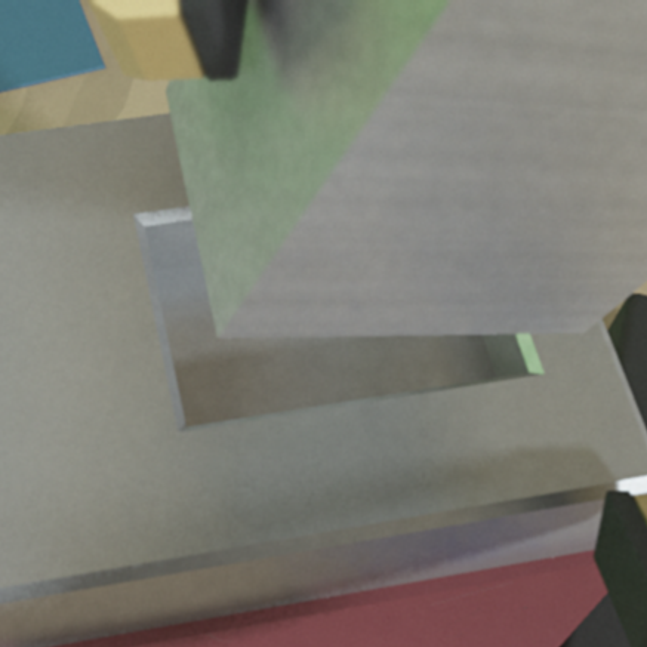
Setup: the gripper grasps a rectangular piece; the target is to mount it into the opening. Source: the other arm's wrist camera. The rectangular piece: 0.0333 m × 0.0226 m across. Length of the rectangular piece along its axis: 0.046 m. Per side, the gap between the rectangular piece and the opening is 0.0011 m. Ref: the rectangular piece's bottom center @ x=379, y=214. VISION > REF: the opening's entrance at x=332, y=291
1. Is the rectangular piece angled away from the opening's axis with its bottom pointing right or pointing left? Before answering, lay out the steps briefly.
Bottom at x=379, y=214
20 mm back along its center line: x=506, y=51
If it were straight, that would be at x=421, y=32
The difference has a component of 87.6 px right
At about 14.71 px/mm, that's 87.6 / 14.71 = 6.0 mm
Its upper end leans asin(6.0 / 20) = 17° that way, so its bottom points left
=> Left

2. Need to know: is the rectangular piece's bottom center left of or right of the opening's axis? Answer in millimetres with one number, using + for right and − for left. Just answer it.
+2.7

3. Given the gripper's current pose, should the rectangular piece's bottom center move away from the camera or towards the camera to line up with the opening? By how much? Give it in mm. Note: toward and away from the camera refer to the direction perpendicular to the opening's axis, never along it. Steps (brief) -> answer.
Bottom at x=379, y=214, opening at x=332, y=291
Gap along the axis ≈ 25.1 mm
Pushed straight in, it lands at x=342, y=368
Its miss has a component of 73.4 px towards the camera
Scale that way ≈ 8.24 px/mm
Offset = 73.4 / 8.24 = 8.9 mm
=> 8.9 mm away
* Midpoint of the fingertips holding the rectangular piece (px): x=600, y=26
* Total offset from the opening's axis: 9.3 mm
